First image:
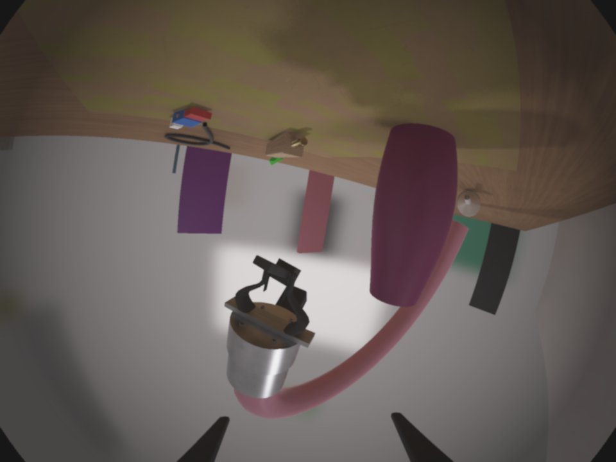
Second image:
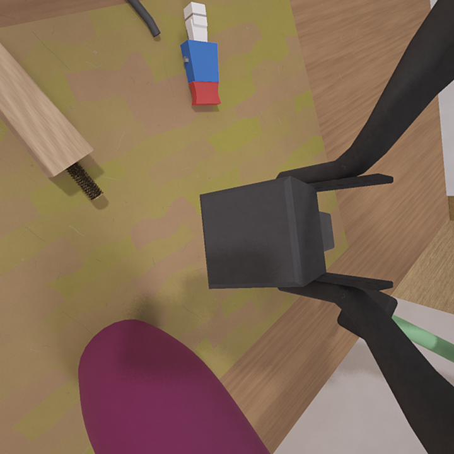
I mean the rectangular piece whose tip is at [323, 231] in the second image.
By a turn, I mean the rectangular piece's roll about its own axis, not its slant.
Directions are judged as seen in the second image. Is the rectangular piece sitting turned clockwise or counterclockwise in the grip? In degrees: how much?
Counterclockwise, 7°
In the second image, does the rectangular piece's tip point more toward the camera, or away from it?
Away
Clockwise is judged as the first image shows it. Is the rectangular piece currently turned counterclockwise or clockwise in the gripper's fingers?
Clockwise
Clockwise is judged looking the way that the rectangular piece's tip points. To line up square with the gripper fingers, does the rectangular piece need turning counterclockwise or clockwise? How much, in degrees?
Clockwise, 7°
